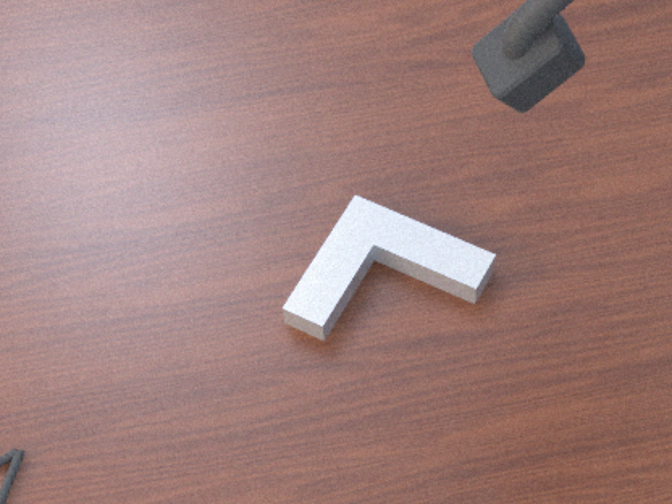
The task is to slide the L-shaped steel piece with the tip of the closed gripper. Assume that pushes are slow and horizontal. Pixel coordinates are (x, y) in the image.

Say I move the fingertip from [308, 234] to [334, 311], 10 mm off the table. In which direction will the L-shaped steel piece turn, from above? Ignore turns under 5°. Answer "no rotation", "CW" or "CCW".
CCW
